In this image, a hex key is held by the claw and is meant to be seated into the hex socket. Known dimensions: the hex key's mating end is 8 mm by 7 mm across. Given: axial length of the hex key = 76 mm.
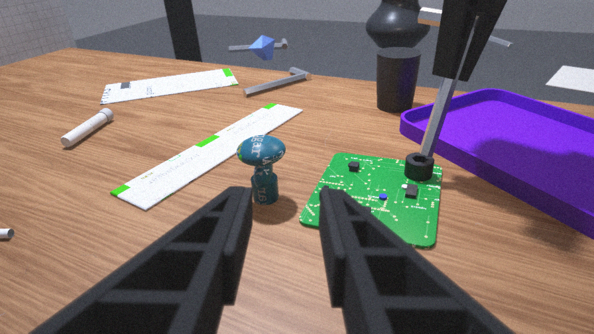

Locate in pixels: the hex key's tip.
[425, 155]
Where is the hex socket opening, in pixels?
[420, 158]
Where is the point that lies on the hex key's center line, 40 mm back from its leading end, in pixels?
[448, 84]
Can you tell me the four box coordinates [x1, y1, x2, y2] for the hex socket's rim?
[412, 155, 427, 162]
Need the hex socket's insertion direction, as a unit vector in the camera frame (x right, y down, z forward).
[0.05, 0.85, 0.52]
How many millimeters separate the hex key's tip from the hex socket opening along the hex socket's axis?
4 mm
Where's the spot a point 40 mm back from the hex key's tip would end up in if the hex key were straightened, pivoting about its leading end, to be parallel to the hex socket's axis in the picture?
[434, 87]
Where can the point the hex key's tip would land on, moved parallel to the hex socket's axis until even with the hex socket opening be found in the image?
[424, 160]
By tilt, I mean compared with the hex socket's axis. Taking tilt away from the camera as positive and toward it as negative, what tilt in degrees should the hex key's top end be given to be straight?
-16°
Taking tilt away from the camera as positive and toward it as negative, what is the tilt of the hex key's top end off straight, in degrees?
+16°
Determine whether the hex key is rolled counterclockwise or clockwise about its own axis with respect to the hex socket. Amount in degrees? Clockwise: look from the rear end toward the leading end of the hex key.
Hard to tell from this view: probably between 16 degrees clockwise and 16 degrees counterclockwise. A closer look or another angle would help.
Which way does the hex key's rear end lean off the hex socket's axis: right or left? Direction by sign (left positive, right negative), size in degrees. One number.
-10
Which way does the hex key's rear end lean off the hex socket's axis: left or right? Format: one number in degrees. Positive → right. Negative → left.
+10
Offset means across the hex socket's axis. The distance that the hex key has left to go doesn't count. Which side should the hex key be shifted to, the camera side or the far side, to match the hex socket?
The far side, 2 mm.
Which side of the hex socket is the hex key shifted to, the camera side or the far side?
The camera side, 2 mm.
